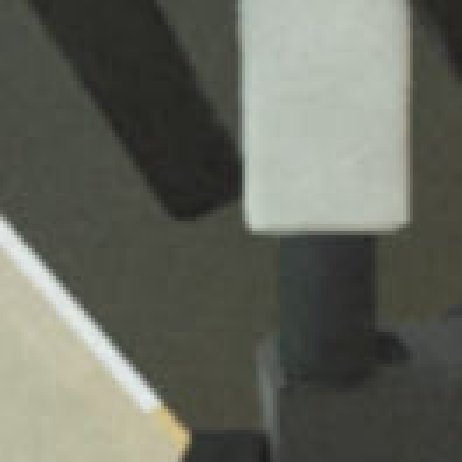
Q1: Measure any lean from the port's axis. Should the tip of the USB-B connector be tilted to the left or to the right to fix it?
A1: The tip should be tilted to the right.
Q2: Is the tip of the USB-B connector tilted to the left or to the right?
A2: The tip is tilted to the left.
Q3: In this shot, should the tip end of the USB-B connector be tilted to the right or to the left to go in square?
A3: It should be tilted to the right.
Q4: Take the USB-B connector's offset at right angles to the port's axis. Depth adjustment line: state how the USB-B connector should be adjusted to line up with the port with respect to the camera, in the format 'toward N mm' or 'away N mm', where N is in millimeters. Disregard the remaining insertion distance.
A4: away 5 mm
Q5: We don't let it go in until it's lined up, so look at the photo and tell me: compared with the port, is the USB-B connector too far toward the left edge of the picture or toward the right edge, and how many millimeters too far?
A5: Toward the left edge, 2 mm
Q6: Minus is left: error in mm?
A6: -2 mm
